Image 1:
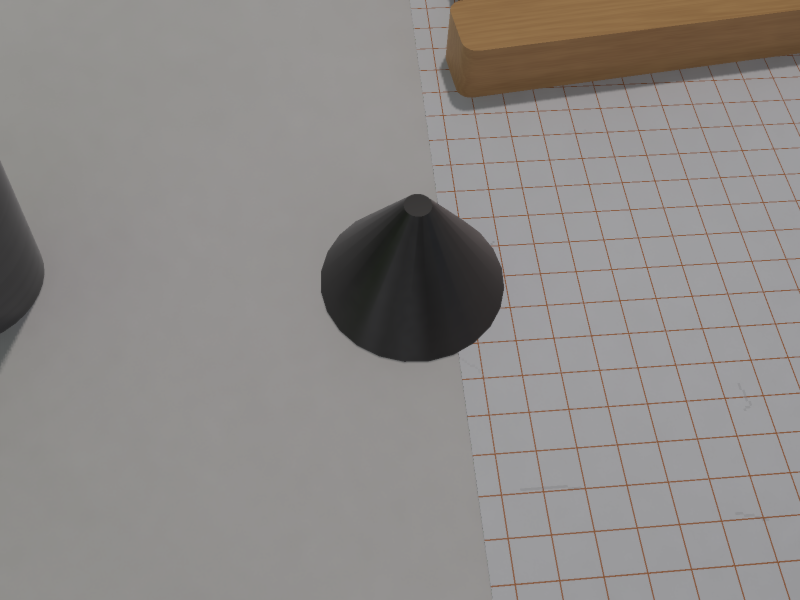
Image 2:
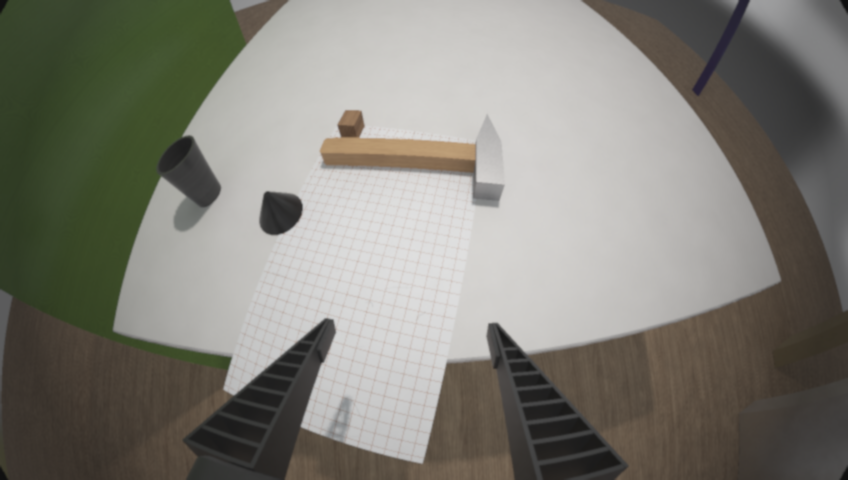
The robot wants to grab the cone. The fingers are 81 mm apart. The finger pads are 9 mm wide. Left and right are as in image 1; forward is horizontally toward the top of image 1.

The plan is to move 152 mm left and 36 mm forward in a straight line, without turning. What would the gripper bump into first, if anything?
Nothing
